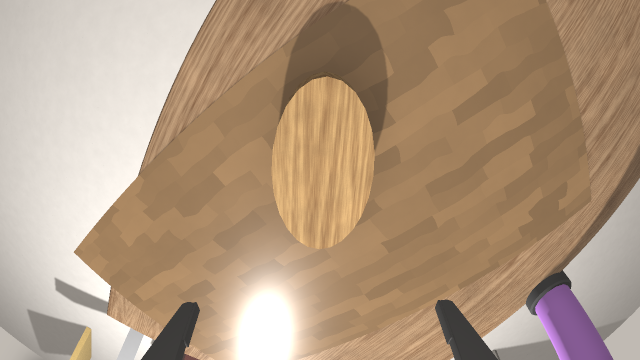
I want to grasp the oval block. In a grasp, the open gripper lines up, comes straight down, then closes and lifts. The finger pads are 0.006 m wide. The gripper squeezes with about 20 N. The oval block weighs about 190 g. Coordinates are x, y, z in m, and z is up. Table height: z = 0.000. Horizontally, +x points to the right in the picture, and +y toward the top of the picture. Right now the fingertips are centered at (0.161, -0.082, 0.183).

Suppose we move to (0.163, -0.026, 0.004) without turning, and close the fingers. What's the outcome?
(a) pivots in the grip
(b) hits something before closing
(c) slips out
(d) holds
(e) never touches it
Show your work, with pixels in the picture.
Open fingertips: (258, 84) and (377, 84)
Their height above the table: 0.004 m
Way in: clear.
The fingers overlap it by 0.024 m from their tips.
They meet a corner or a slope.
That's too steep for friction to hold.
Answer: c

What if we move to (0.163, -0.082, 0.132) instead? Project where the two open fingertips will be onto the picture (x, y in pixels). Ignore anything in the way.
(227, 233) and (411, 231)

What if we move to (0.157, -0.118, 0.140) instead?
(227, 288) and (395, 287)
